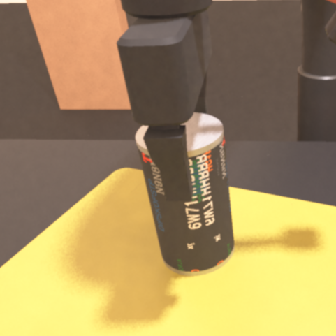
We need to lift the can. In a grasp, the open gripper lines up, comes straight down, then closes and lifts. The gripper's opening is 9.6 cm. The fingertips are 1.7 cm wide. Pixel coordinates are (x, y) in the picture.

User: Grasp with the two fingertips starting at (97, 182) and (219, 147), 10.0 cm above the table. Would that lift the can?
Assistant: No
